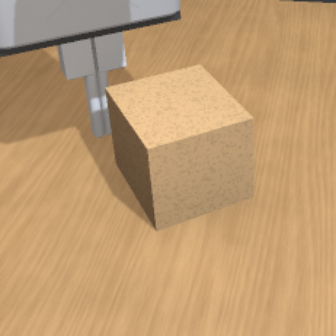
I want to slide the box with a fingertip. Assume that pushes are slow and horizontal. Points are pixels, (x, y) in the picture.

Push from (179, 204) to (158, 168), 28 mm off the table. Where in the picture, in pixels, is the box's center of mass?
(179, 142)

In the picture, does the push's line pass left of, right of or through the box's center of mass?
Left of it

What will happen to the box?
It slides, and turns clockwise by about 10° (seen from above).
